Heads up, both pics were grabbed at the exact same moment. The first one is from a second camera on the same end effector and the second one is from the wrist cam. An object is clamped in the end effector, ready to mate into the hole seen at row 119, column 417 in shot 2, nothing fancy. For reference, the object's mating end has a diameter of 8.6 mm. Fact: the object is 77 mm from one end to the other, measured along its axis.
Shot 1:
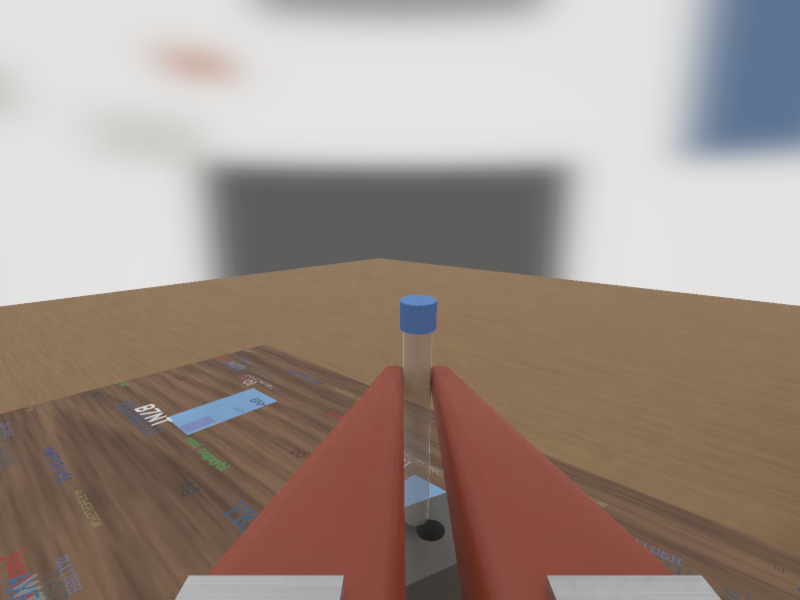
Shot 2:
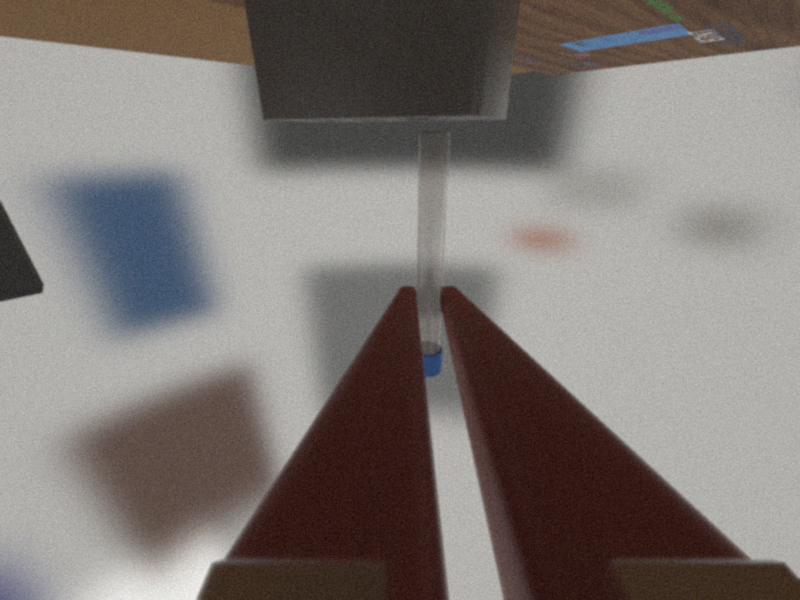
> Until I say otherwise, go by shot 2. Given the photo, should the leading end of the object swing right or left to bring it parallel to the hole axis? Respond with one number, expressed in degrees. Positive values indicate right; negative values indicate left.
0
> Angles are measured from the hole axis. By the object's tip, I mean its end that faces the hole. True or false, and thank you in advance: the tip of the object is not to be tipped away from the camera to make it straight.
True
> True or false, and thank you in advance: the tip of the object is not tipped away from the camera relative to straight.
False
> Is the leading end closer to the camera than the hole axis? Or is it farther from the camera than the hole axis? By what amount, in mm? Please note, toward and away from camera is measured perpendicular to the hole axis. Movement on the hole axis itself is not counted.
2.8 mm farther
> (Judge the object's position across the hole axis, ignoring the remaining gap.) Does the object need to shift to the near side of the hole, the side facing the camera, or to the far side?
near
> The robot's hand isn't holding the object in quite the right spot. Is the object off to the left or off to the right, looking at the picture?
It's off to the right.
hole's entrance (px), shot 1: (430, 530)
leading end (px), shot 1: (415, 516)
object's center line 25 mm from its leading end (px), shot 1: (416, 454)
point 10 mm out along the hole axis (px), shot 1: (430, 504)
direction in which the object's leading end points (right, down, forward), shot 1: [0.00, 0.95, 0.30]
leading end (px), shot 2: (434, 132)
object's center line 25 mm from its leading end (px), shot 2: (431, 223)
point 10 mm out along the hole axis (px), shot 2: (416, 159)
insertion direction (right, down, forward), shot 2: [0.00, -0.89, -0.45]
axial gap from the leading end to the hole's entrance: 3.1 mm
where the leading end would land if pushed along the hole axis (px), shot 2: (435, 119)
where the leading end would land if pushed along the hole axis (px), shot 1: (415, 524)
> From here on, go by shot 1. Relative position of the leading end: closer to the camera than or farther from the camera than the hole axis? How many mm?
2.1 mm farther
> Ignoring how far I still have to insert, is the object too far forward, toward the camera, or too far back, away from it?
It's too far back.
